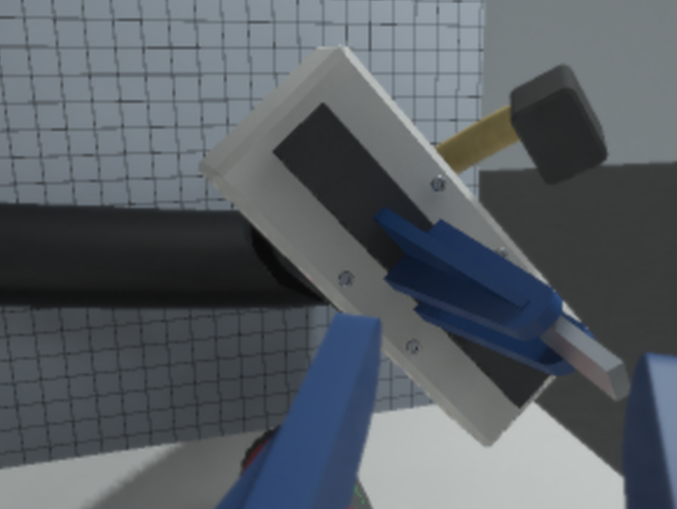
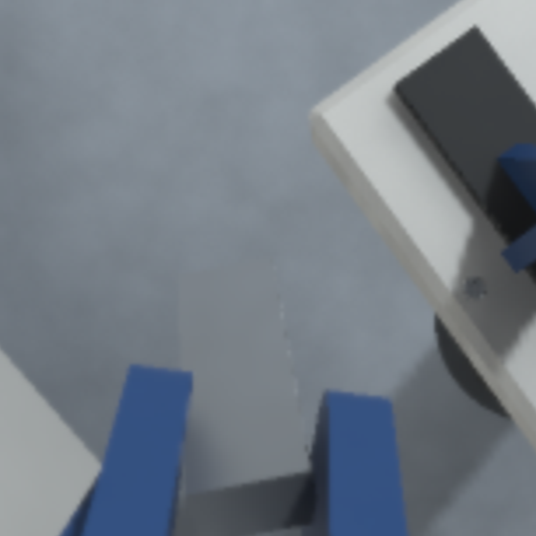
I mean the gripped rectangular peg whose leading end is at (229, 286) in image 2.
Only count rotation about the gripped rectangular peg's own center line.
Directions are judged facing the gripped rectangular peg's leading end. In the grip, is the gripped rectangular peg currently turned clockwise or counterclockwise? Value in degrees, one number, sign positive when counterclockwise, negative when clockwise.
-18.5

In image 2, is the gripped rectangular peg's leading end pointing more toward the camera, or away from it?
Away

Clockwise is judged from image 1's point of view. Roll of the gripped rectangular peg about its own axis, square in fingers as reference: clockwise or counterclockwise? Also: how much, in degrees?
18.5 degrees clockwise

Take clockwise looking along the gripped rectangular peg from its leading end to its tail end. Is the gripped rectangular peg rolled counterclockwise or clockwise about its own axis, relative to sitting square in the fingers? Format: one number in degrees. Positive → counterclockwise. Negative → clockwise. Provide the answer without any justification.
-18.5

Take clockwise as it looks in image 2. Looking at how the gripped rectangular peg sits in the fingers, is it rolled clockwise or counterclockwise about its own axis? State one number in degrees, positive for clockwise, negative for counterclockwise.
-18.5
